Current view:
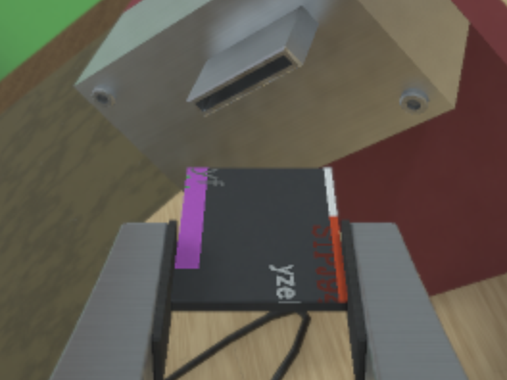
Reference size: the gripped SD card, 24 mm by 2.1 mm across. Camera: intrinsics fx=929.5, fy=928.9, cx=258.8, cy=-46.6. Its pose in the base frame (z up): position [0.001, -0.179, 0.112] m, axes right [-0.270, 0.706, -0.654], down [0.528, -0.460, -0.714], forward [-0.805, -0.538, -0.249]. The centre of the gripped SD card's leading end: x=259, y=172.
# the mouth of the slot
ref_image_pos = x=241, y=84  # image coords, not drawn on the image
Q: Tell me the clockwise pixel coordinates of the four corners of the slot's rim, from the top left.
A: x=194, y=103, x=283, y=54, x=293, y=64, x=203, y=112
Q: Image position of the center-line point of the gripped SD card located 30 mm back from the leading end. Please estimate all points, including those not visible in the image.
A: x=259, y=296
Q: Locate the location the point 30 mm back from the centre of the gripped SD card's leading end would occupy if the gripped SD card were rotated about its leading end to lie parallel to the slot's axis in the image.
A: x=199, y=325
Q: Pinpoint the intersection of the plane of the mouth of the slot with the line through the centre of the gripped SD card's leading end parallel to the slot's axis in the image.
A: x=291, y=91
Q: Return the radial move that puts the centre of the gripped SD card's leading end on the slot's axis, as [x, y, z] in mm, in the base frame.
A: [-0.1, -7.5, 6.0]
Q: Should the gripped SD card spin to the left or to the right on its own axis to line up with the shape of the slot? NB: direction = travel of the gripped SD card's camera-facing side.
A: left
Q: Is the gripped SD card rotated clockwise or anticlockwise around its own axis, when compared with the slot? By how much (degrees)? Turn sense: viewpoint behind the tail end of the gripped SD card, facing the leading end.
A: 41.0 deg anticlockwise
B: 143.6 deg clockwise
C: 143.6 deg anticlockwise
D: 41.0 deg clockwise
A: D
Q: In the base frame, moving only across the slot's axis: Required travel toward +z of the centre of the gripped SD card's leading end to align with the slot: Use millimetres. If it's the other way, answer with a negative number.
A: 6.0
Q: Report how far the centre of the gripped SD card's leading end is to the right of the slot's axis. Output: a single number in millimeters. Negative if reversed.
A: 8.9
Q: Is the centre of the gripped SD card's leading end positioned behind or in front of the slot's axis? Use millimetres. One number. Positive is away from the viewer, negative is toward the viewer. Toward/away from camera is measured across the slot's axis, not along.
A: -3.5
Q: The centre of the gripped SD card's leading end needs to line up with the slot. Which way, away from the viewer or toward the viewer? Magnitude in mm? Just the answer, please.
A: away, 3.5 mm
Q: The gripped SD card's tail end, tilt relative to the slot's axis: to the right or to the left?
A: right
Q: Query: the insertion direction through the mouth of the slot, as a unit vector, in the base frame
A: [-1.00, 0.02, 0.00]
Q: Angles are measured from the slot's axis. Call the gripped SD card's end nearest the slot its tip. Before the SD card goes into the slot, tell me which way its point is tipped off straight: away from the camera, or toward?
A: Away
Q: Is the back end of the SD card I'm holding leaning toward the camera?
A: Yes.
